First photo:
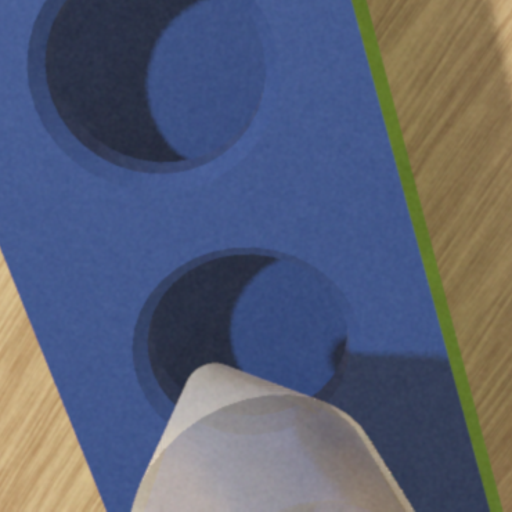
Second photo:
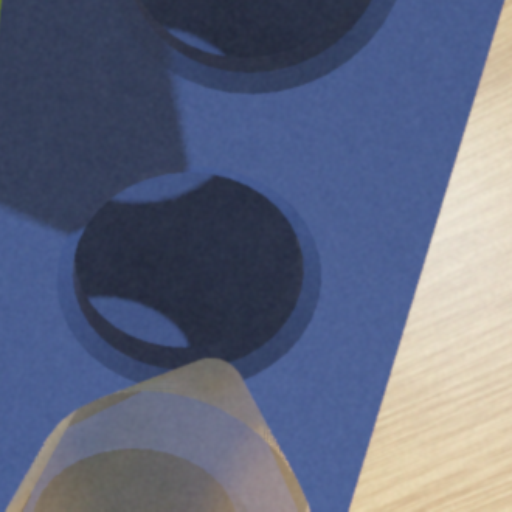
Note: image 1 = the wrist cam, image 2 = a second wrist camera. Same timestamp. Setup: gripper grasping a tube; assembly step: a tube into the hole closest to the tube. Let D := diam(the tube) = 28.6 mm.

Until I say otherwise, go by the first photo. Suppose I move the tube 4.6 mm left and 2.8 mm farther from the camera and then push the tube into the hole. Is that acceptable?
No. That move goes the wrong way. Swing the tube's rear end 17 deg left and 2 deg farther from the camera, pivoting on its leading end. Move the tube 4.6 mm right and 2.8 mm farther from the camera. Then push it straight in.
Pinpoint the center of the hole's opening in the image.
[248, 353]
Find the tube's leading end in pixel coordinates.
[211, 387]
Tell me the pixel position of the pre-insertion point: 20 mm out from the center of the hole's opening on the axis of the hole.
[240, 433]
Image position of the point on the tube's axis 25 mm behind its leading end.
[258, 506]
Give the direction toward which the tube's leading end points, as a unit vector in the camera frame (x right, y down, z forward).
[-0.29, -0.26, 0.92]
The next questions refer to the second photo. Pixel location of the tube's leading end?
[214, 384]
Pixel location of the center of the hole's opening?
[188, 283]
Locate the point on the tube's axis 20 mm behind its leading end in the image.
[179, 485]
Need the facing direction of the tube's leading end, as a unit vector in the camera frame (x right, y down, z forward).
[0.28, -0.24, 0.93]
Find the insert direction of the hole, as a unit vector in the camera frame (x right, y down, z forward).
[0.02, -0.37, 0.93]
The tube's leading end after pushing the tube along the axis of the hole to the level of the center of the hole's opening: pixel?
[205, 314]
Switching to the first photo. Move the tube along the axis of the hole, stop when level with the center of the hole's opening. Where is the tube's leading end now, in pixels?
[219, 333]
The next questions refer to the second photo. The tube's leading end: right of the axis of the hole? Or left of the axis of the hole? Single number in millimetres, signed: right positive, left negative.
1.8
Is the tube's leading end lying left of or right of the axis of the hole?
Right
